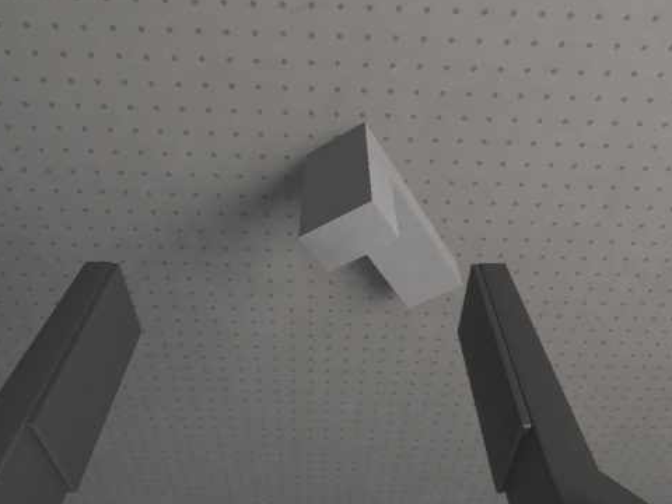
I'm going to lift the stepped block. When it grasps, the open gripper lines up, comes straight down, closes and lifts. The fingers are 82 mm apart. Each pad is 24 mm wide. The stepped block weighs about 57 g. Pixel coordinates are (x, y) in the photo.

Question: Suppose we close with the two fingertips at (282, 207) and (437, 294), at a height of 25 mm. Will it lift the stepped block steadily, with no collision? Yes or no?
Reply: No
